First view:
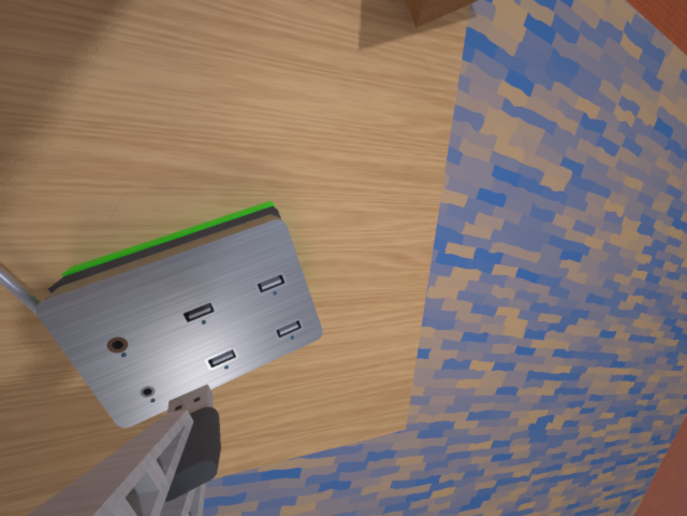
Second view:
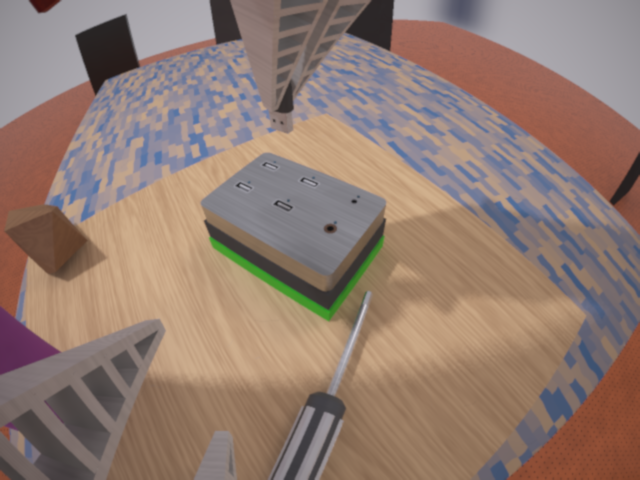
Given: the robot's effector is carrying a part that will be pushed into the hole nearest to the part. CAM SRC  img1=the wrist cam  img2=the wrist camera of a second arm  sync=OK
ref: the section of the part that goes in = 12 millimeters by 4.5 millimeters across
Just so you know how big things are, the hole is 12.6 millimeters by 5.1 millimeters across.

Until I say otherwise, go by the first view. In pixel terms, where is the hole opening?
[199, 312]

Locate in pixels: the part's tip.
[191, 397]

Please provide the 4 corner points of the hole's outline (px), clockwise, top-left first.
[182, 313], [210, 302], [214, 311], [187, 322]

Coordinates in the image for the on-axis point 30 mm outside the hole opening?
[195, 346]

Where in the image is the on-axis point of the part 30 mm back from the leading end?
[186, 480]

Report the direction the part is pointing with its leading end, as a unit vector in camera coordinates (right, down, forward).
[-0.38, -0.25, 0.89]

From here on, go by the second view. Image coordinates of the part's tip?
[282, 129]

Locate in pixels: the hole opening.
[283, 205]

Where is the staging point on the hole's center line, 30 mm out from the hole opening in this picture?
[277, 166]

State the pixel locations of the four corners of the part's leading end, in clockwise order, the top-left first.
[270, 128], [276, 125], [293, 130], [287, 134]

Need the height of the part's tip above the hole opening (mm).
52.0 mm

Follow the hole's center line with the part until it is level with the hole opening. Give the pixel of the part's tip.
[290, 202]

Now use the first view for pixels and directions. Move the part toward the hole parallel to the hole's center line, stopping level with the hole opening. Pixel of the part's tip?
[198, 322]

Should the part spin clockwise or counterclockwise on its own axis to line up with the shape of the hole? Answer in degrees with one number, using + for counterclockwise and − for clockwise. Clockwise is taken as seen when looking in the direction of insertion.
3

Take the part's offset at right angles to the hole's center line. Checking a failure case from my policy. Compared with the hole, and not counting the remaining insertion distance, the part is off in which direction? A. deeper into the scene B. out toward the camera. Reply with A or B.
A

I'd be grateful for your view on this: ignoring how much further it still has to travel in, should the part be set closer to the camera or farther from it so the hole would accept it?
closer

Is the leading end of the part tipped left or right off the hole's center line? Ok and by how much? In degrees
Left, 1°
